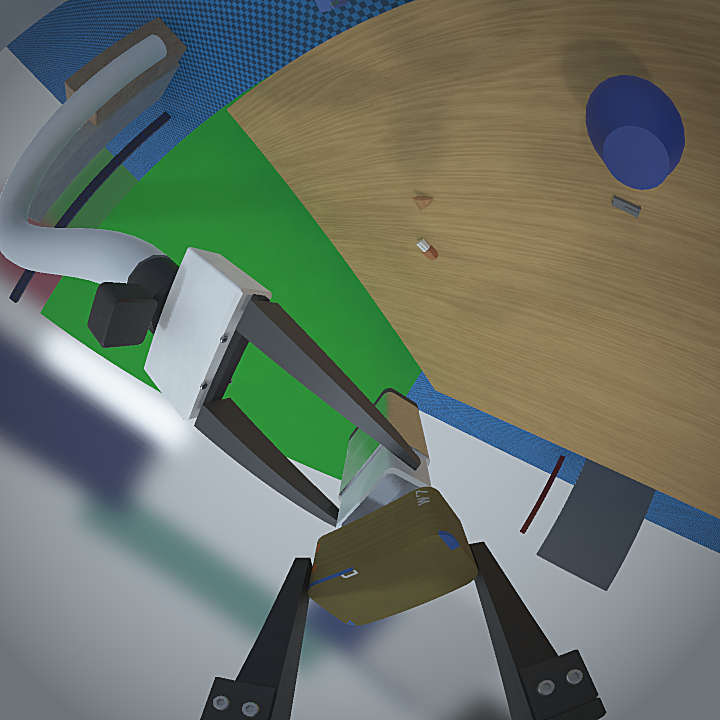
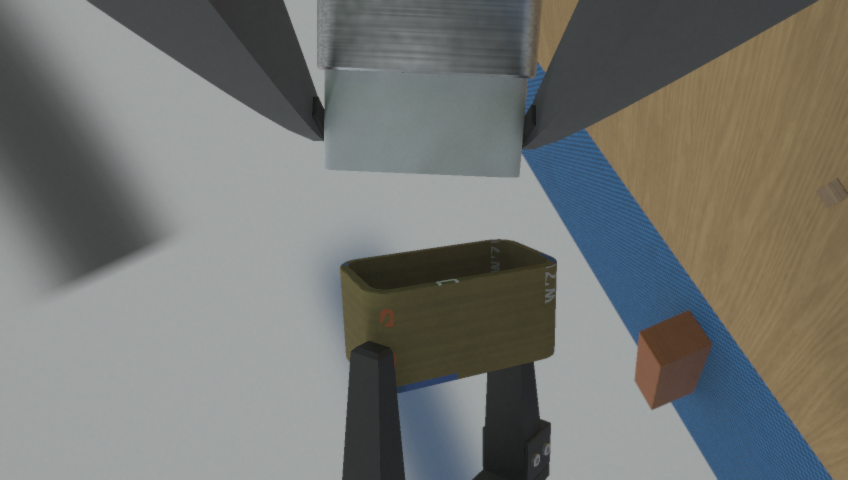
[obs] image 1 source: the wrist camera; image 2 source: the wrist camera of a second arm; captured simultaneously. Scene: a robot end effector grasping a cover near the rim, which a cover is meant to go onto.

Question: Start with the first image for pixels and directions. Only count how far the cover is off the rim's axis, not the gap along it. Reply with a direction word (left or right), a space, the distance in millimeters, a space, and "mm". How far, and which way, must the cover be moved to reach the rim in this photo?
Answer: left 3.2 mm

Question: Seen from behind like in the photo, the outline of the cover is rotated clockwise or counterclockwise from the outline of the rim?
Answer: clockwise

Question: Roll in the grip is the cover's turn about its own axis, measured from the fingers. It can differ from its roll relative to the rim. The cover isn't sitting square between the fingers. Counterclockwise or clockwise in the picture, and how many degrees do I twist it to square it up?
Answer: Clockwise, 29°

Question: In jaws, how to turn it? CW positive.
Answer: +29°

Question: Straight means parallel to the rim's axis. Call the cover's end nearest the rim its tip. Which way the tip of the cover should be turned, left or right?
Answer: It should be turned to the right.

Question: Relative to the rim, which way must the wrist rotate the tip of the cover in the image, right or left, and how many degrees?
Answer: Right, 3 degrees

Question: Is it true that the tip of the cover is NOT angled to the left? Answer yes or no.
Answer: no

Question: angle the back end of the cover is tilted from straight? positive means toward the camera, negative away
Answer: +3°

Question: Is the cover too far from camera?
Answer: No
